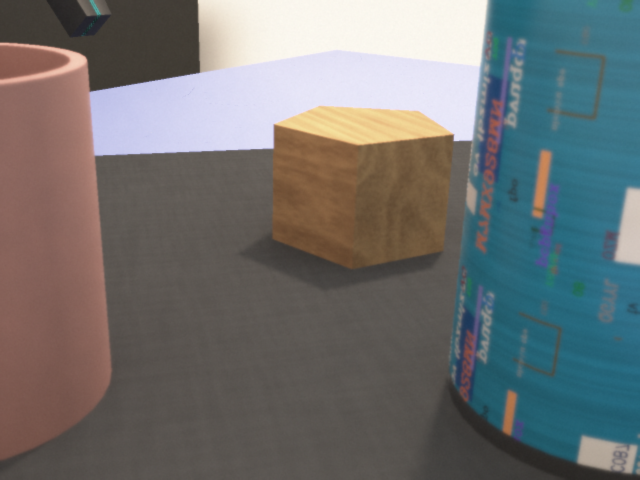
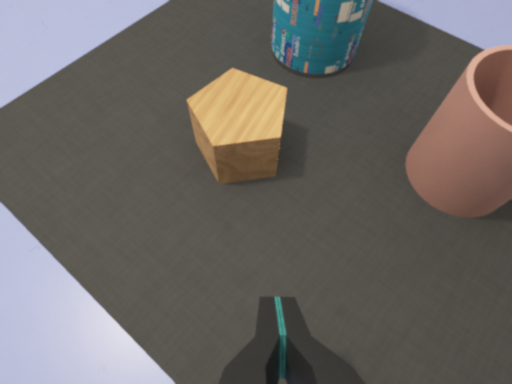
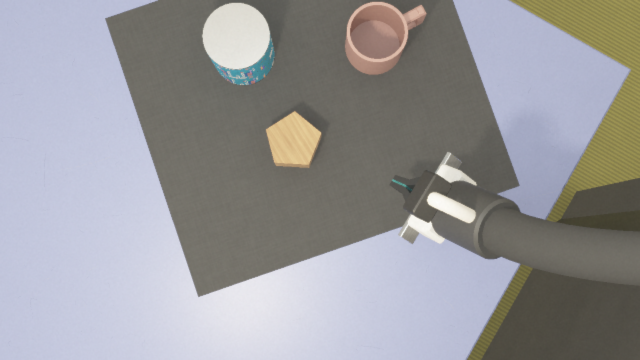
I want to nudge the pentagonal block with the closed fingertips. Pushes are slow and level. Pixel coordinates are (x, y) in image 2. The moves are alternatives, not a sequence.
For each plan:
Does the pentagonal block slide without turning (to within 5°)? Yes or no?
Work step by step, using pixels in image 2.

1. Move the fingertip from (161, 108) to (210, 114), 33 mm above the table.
Center of mass: (240, 128)
The line of the push goes through the center of mass.
That leaves almost no lever to turn it.
Answer: Yes

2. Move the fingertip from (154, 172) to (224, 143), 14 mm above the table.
Center of mass: (240, 128)
The line of the push goes through the center of mass.
That leaves almost no lever to turn it.
Answer: Yes

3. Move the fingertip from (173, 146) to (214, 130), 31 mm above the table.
Center of mass: (240, 128)
The line of the push goes through the center of mass.
That leaves almost no lever to turn it.
Answer: Yes

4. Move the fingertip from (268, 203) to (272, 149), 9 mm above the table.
Center of mass: (240, 128)
Looking along the push, its line passes 23 mm right of the center of mass.
Pushing on the right turns it counterclockwise.
Answer: No

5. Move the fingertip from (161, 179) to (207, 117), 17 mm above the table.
Center of mass: (240, 128)
Looking along the push, its line passes 28 mm left of the center of mass.
Pushing on the left turns it clockwise.
Answer: No
